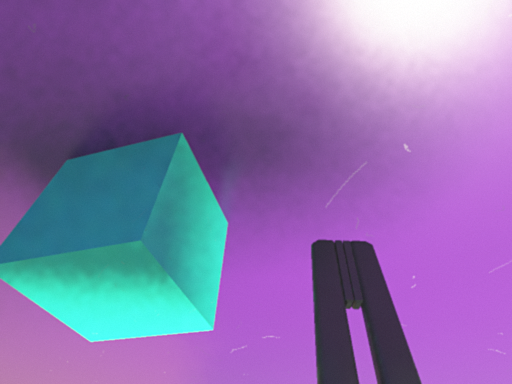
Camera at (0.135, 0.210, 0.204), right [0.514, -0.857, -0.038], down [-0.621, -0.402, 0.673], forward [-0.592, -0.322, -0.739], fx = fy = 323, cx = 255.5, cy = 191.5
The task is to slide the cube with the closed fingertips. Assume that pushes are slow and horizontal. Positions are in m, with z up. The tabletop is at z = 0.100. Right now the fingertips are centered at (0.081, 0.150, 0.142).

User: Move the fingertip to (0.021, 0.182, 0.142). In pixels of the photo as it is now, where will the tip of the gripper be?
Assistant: (171, 297)

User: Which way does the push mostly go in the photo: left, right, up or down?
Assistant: left

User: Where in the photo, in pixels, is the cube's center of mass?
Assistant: (135, 239)

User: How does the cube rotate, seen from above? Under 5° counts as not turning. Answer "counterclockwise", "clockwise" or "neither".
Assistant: clockwise
